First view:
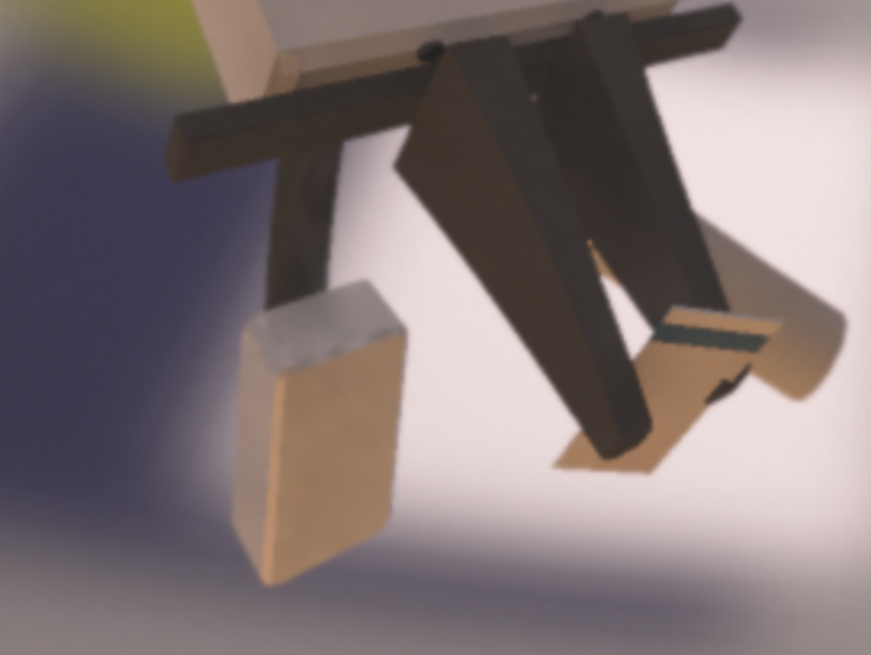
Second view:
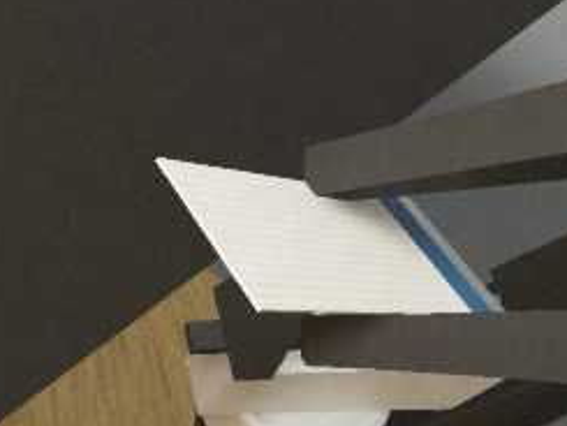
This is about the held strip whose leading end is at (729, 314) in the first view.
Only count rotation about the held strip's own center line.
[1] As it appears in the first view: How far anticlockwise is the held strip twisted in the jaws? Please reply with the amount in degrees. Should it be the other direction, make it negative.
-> -31
